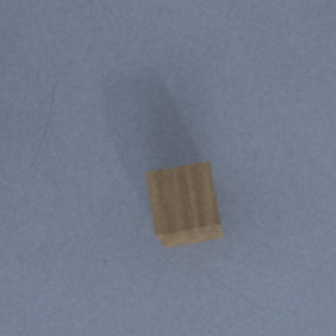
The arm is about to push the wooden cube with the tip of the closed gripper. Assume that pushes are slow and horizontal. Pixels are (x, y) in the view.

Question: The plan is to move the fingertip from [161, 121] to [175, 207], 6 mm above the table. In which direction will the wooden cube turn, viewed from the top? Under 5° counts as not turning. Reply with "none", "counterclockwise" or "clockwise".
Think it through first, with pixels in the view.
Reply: In the view, it goes mostly down.
The center of mass is at [186, 206]. Projected to the push's height, it's at [188, 211].
The push's line passes left of the center of mass.
Pushing down, left of the center of mass, turns it counterclockwise.
Answer: counterclockwise
